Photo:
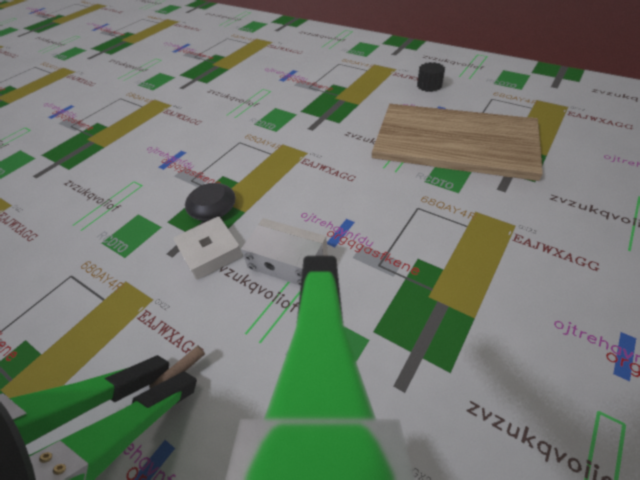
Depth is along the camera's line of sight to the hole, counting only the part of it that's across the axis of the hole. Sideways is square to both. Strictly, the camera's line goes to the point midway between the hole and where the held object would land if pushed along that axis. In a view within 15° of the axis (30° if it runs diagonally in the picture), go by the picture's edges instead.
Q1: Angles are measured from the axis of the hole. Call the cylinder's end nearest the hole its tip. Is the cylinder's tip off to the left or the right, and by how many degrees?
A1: The right, 18°
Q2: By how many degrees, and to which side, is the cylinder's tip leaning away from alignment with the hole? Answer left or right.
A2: 18 degrees, right
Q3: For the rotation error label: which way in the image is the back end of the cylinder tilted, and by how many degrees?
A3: Left, 18°
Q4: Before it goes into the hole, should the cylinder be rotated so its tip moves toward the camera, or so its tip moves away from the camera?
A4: It should be rotated so its tip moves away from the camera.
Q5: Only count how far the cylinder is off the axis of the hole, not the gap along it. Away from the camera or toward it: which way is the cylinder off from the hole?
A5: away
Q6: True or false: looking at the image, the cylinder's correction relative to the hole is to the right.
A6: True
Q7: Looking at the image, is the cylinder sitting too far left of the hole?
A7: Yes
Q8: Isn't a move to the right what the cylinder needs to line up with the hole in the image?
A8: Yes
